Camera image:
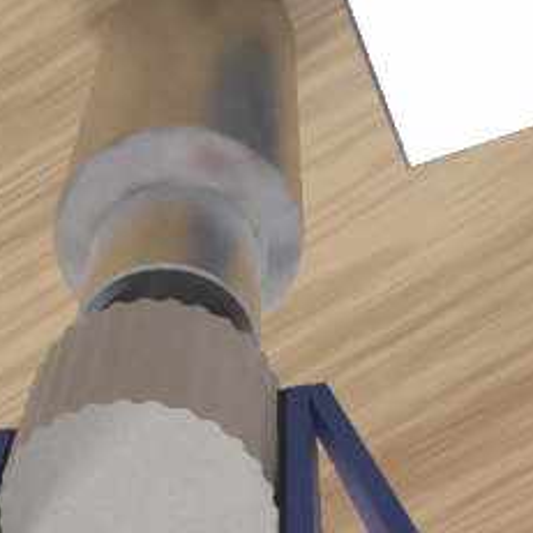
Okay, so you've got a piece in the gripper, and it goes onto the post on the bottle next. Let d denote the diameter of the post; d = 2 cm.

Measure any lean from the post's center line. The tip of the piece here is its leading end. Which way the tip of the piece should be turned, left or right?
It should be turned to the left.
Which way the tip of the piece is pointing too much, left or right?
It points too much to the right.
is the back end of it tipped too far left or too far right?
left
